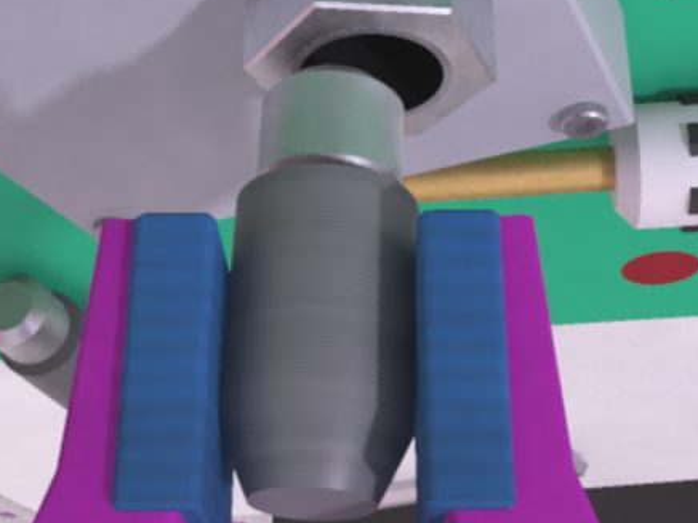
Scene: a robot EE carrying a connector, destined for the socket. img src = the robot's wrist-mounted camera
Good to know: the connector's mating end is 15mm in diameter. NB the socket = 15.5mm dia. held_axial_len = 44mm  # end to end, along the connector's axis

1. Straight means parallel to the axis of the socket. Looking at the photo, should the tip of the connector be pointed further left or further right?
It should be pointed further left.

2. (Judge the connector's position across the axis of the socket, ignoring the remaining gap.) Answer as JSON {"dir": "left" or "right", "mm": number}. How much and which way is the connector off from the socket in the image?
{"dir": "left", "mm": 4}

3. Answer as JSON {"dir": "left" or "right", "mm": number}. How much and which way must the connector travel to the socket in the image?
{"dir": "right", "mm": 4}

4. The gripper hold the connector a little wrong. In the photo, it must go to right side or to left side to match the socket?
Right side
